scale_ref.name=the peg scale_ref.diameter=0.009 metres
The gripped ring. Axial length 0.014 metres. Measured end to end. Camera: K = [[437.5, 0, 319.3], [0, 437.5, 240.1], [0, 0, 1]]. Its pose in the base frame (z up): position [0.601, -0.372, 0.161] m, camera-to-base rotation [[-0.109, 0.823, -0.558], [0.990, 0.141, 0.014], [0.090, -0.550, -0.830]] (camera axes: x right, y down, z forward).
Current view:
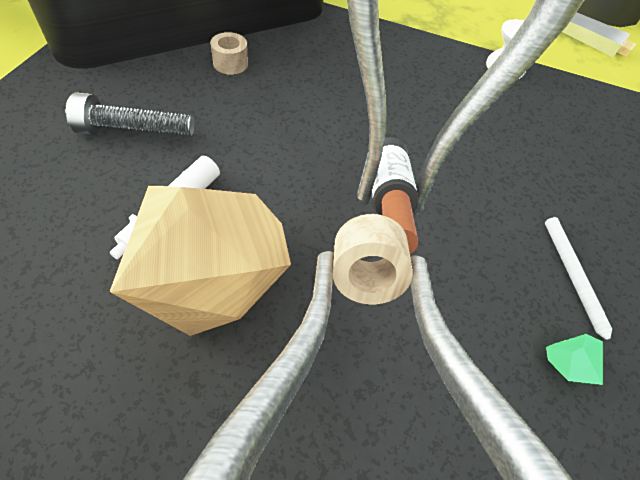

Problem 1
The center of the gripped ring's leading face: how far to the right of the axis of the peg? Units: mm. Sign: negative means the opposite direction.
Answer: -8.5

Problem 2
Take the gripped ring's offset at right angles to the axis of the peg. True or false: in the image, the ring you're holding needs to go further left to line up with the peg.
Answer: False

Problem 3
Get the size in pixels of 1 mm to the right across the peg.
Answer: 3.7

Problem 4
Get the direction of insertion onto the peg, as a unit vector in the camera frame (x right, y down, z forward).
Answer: [0.07, -0.57, 0.82]

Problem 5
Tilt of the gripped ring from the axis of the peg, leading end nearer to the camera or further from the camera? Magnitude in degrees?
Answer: 0°

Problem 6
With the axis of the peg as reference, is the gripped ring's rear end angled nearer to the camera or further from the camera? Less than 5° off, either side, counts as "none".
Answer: none

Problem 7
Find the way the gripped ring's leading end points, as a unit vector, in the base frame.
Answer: [-0.93, 0.00, -0.36]

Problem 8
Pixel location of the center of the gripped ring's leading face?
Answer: x=370, y=244

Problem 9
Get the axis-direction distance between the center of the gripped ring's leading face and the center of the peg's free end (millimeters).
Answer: 0.2

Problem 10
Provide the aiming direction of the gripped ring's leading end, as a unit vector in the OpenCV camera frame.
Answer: [0.07, -0.57, 0.82]

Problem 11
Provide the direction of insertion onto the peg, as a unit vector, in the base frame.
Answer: [-0.93, 0.00, -0.36]

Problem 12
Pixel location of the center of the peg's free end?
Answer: x=401, y=243

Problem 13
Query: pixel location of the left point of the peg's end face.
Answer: x=385, y=244

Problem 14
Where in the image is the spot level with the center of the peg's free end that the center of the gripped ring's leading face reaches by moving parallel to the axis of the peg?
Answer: x=370, y=244
